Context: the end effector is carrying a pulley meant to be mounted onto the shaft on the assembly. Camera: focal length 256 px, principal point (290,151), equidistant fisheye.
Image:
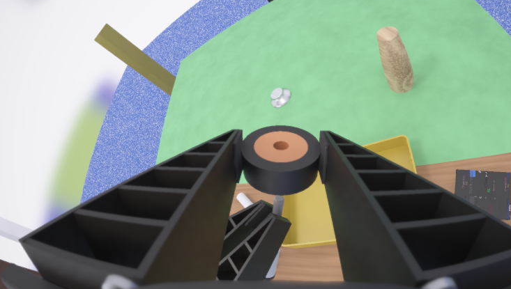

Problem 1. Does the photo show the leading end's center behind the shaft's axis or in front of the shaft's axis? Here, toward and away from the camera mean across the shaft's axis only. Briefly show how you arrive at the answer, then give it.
Leading end at (280,170), shaft at (279,197)
Gap along the axis ≈ 21.4 mm
Pushed straight on, it lands at (275,201)
Its miss has a component of 4.0 px toward the viewer
Scale that way ≈ 1.42 px/mm
Offset = 4.0 / 1.42 = 2.8 mm
=> In front
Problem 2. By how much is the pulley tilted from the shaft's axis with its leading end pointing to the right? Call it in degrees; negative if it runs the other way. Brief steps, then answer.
Leading end at (280,170)
10 mm back along its center line: (280,152)
If it were straight, that would be at (283,152)
The difference has a component of 2.3 px to the left
At about 2.32 px/mm, that's 2.3 / 2.32 = 1.0 mm
Its rear end leans asin(1.0 / 10) = 6° that way, so its leading end points to the right
=> +6
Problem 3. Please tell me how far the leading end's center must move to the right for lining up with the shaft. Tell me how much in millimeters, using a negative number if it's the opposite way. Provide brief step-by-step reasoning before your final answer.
Leading end at (280,170), shaft at (279,197)
Gap along the axis ≈ 21.4 mm
Pushed straight on, it lands at (275,201)
Its miss has a component of 3.1 px to the left
Scale that way ≈ 1.95 px/mm
Offset = 3.1 / 1.95 = 1.6 mm
=> +1.6
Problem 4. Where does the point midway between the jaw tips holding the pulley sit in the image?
(280,148)
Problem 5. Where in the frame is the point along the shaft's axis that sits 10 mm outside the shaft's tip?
(281,184)
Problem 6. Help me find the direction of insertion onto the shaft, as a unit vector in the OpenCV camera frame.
[-0.14, 0.80, 0.59]
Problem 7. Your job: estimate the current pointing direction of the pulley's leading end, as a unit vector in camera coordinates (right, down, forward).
[-0.03, 0.81, 0.59]
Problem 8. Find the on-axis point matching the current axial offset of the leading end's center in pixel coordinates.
(284,166)
